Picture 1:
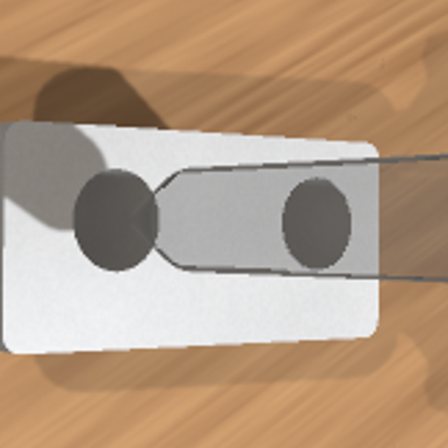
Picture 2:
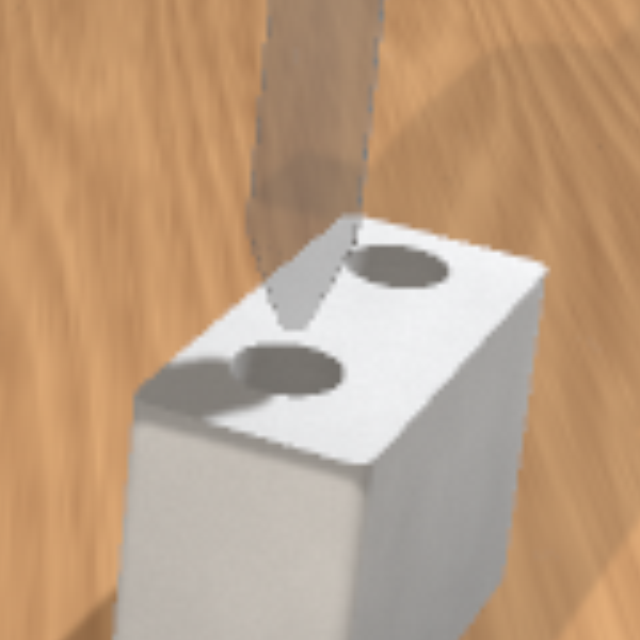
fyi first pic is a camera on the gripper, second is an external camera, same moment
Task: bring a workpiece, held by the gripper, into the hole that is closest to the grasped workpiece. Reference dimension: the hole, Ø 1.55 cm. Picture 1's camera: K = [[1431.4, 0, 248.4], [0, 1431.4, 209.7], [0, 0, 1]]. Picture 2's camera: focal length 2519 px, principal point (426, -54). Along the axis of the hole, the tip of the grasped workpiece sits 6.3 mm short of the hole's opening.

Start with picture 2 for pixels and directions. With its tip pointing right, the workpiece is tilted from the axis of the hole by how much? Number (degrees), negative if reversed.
0
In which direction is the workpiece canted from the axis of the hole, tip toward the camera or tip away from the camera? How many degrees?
0°
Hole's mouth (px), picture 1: (117, 220)
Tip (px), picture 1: (141, 220)
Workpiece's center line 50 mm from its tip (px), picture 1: (375, 218)
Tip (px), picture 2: (292, 325)
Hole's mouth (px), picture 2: (287, 369)
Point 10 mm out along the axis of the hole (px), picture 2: (294, 300)
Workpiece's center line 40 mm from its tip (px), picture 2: (322, 41)
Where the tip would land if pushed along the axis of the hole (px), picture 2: (287, 369)
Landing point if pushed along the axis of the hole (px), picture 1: (117, 220)
